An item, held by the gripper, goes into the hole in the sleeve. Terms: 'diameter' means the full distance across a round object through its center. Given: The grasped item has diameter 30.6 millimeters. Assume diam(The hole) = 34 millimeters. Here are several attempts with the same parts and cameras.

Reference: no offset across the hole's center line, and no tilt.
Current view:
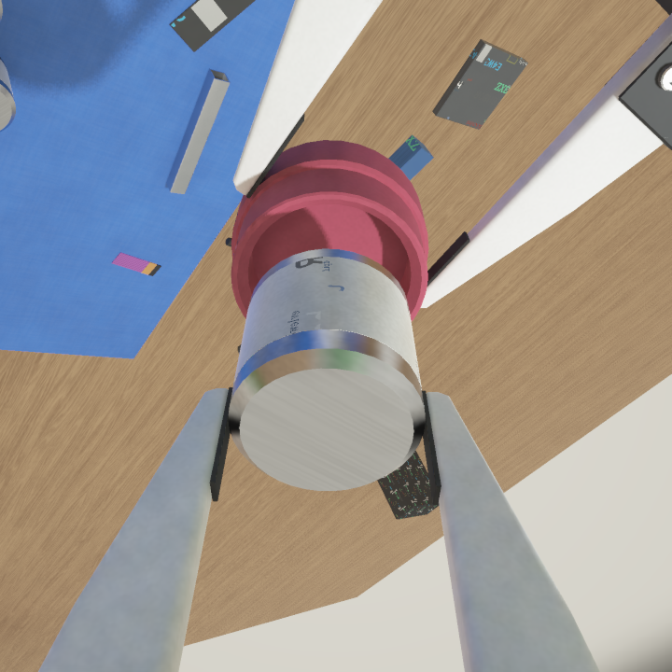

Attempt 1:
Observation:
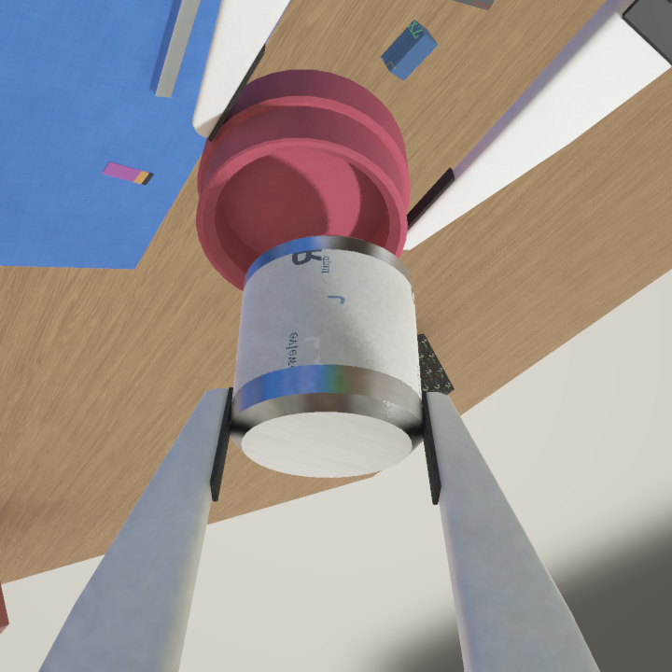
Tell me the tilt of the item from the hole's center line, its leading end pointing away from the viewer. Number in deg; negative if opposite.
-10.8
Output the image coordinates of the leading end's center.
(328, 282)
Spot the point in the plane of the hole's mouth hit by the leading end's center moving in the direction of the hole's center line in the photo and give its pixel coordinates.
(329, 243)
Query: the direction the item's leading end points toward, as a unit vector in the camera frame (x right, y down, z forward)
[0.00, -0.85, 0.53]

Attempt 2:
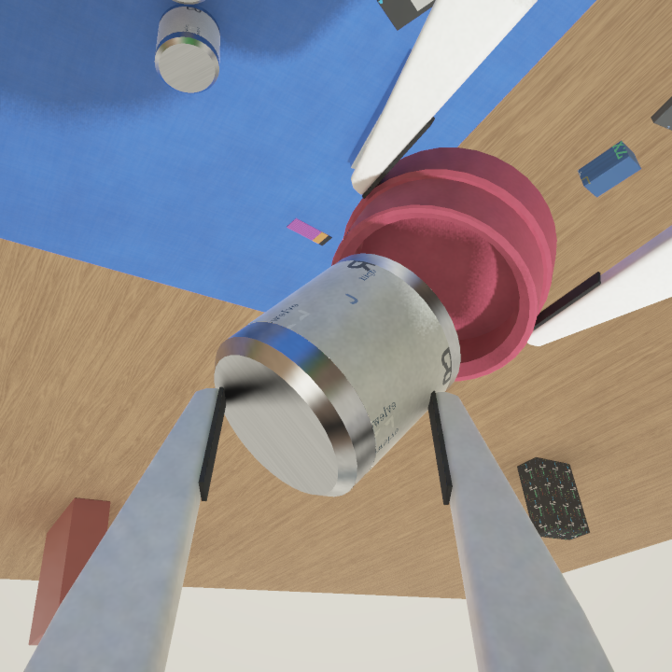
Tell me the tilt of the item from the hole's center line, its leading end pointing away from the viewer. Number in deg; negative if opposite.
-7.4
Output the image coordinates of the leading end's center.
(394, 323)
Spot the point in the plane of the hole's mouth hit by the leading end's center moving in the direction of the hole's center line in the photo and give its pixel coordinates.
(406, 298)
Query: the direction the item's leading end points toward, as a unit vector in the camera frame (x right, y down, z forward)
[0.64, -0.51, 0.57]

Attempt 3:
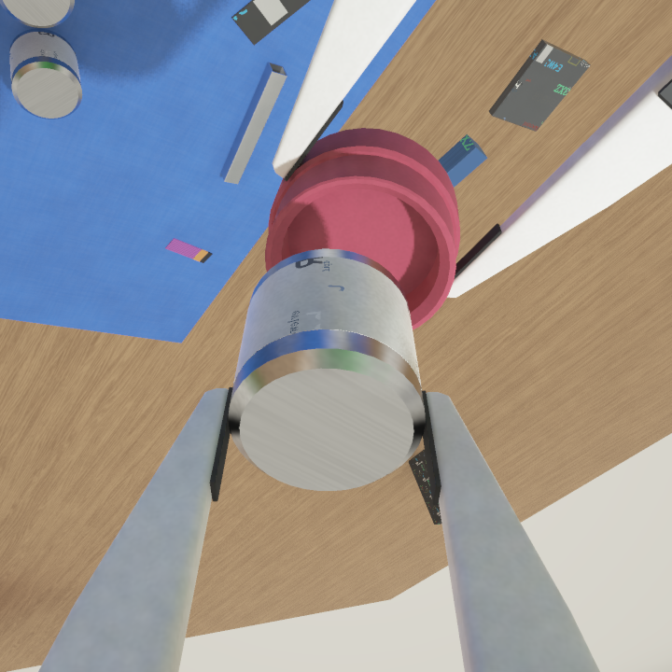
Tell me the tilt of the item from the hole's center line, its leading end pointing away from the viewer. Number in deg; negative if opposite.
0.7
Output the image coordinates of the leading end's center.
(328, 313)
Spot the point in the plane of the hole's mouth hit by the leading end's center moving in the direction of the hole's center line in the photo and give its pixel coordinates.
(337, 269)
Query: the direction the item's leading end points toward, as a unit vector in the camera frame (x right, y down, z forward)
[0.00, -0.60, 0.80]

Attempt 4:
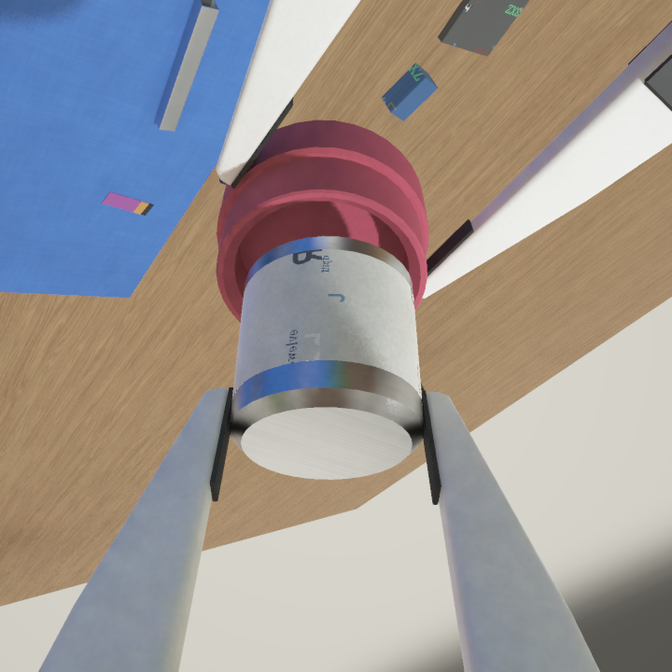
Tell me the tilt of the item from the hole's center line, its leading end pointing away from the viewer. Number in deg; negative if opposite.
-11.2
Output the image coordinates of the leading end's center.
(328, 285)
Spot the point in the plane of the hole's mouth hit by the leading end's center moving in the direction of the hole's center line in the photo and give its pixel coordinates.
(329, 270)
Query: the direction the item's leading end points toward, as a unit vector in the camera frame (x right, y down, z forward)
[0.00, -0.83, 0.56]

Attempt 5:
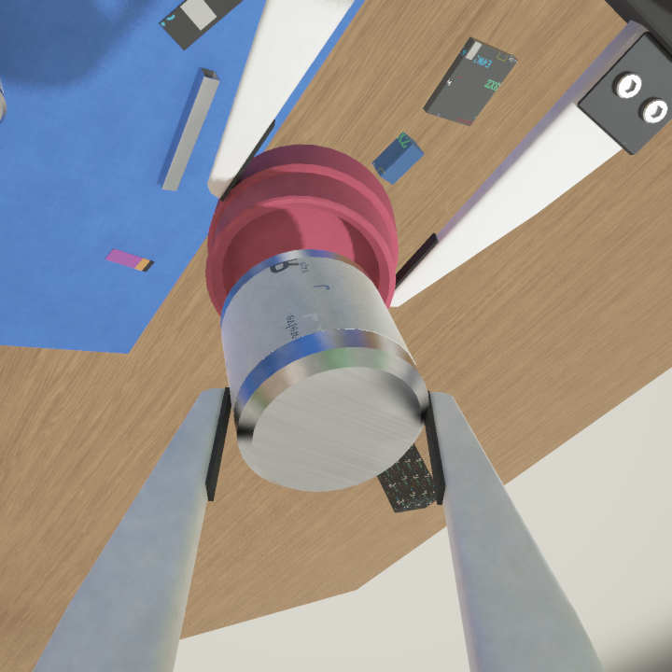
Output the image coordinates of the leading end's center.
(299, 314)
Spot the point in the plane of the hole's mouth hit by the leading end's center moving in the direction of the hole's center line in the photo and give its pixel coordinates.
(303, 272)
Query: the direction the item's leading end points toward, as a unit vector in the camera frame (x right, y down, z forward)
[-0.23, -0.60, 0.77]
